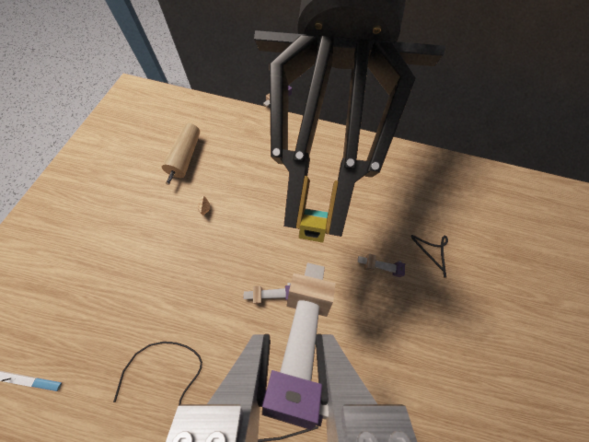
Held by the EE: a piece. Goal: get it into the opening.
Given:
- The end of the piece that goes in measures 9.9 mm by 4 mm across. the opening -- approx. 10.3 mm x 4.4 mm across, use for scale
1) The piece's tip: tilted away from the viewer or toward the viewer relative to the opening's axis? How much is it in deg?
Toward, 7 degrees
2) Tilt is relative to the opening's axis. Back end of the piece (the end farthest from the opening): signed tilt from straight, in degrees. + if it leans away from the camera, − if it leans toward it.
7°
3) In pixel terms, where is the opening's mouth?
(311, 234)
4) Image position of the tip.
(315, 266)
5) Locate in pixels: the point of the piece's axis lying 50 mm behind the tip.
(297, 366)
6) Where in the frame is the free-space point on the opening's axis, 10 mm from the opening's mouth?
(309, 243)
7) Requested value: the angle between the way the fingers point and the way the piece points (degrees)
13 degrees
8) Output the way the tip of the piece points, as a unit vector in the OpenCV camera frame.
[0.21, -0.63, 0.74]
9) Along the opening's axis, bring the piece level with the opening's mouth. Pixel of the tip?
(320, 236)
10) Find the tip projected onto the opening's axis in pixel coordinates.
(305, 263)
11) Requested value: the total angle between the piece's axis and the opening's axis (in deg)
7 degrees
